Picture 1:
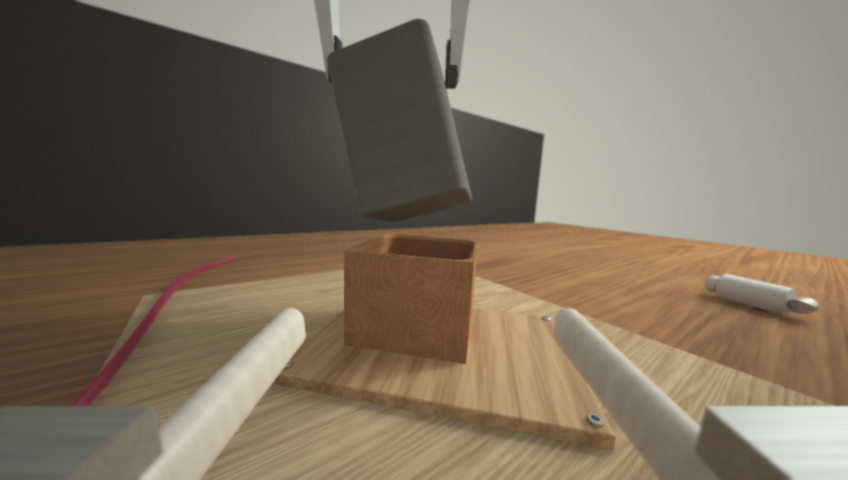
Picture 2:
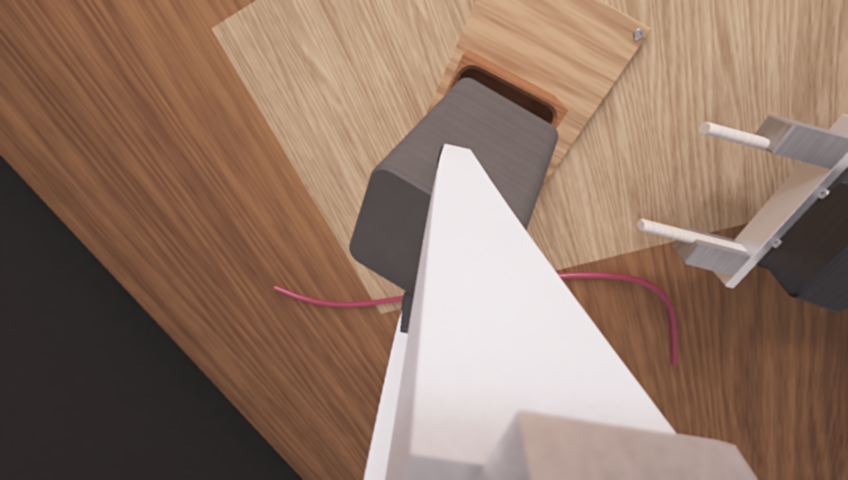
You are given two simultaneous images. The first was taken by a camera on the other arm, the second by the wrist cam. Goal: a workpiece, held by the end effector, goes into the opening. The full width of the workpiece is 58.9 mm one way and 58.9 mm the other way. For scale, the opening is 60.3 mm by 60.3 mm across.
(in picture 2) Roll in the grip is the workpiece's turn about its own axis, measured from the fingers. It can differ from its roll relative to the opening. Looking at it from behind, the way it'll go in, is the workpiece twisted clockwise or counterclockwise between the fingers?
clockwise
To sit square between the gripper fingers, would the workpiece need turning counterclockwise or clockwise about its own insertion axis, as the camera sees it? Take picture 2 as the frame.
Counterclockwise
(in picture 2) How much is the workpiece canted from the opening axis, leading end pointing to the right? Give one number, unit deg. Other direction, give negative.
15
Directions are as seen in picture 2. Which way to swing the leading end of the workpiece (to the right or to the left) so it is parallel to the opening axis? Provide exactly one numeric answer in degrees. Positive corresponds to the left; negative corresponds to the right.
15
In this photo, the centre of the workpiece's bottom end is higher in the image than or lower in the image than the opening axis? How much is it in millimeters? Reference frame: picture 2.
lower, 0.1 mm
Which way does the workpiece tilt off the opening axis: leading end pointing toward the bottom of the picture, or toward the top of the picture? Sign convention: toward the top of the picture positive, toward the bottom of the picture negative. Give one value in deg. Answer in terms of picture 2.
12
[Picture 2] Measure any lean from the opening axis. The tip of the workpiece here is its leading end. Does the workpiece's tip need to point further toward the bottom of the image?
Yes
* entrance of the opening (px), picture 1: (421, 244)
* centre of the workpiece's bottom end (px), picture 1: (422, 209)
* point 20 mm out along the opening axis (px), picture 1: (422, 212)
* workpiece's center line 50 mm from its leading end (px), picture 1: (404, 129)
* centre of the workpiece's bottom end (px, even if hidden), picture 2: (486, 147)
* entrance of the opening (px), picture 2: (486, 136)
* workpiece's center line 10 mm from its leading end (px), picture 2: (481, 155)
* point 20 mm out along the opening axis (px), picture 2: (486, 146)
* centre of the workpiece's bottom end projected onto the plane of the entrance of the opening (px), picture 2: (486, 137)
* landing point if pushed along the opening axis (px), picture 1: (420, 244)
